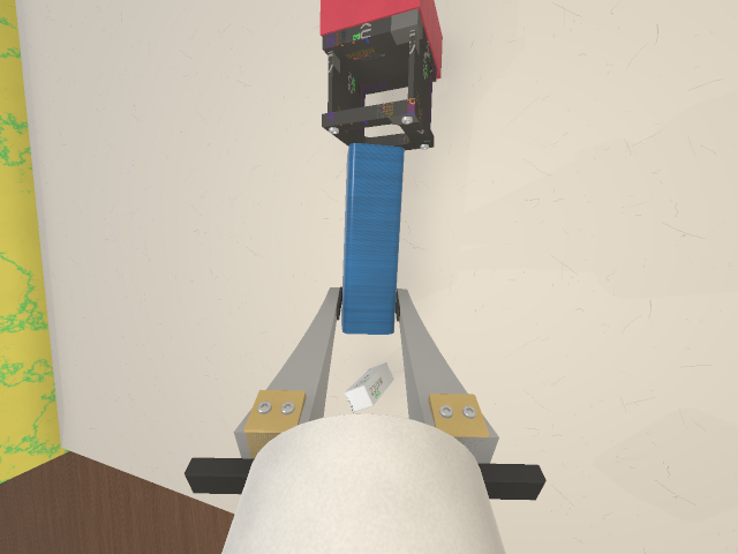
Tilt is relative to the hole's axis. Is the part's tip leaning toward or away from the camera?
It's leaning toward the camera.

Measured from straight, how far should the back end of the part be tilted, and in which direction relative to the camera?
2°, toward the camera

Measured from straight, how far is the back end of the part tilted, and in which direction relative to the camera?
2°, away from the camera

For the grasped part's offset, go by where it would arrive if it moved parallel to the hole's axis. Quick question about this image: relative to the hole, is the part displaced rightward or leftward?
It's displaced leftward.

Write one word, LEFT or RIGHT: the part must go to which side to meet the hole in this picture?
RIGHT

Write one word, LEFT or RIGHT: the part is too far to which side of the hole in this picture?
LEFT
